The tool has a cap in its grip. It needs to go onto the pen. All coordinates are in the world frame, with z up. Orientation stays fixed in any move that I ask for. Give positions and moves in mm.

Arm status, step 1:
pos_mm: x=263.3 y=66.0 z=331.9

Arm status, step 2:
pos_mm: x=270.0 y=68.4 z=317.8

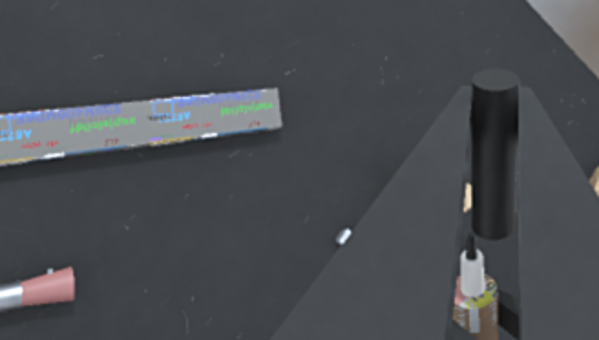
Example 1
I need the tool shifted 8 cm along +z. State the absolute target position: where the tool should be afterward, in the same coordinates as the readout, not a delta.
x=270.0 y=68.4 z=397.8
